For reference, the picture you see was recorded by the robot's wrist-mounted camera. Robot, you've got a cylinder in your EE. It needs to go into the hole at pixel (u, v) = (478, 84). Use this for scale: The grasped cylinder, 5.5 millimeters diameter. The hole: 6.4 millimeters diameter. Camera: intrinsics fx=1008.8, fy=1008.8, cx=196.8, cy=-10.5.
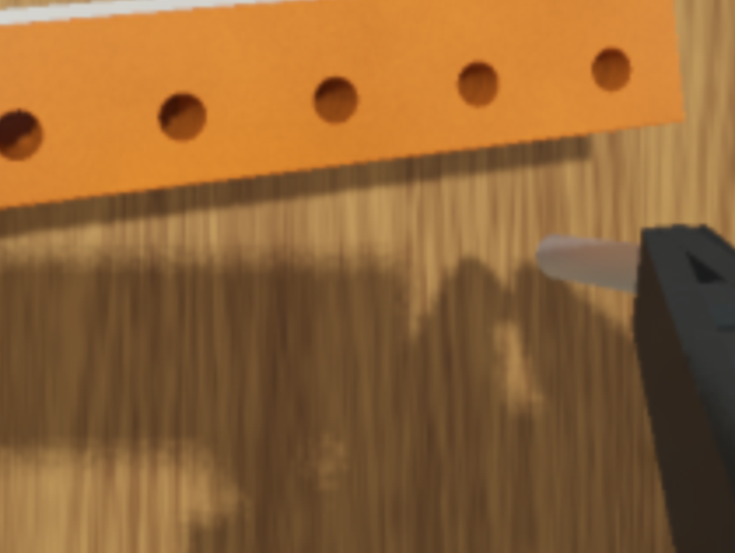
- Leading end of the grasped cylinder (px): [555, 256]
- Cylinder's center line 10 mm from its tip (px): [591, 261]
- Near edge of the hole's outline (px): [457, 78]
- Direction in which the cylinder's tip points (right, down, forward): [-0.09, 0.19, 0.98]
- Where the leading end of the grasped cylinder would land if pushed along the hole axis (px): [523, 244]
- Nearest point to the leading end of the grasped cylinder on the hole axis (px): [507, 87]

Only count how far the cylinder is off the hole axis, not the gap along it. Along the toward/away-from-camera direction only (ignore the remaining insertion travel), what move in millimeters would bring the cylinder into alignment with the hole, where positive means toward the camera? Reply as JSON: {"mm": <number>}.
{"mm": 12.0}

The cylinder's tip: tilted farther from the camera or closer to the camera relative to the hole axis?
Farther

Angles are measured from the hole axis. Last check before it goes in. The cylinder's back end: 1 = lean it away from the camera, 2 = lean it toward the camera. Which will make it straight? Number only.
1

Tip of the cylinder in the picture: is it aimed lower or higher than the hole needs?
lower
